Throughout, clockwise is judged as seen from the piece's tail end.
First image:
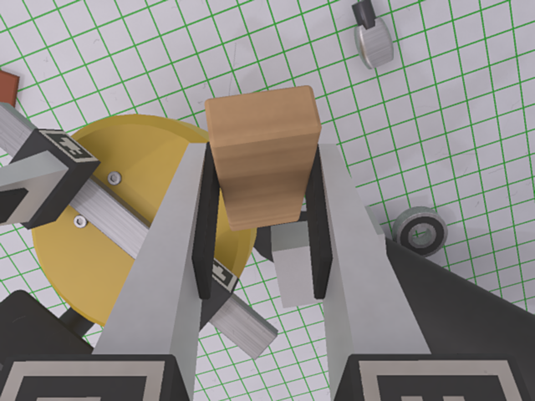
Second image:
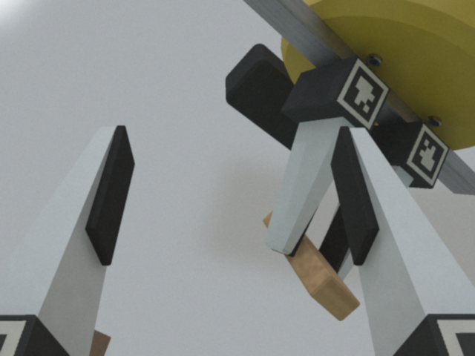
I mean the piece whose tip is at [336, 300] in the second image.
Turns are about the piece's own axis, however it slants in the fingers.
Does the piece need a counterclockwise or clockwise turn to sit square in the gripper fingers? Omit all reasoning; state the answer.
Clockwise
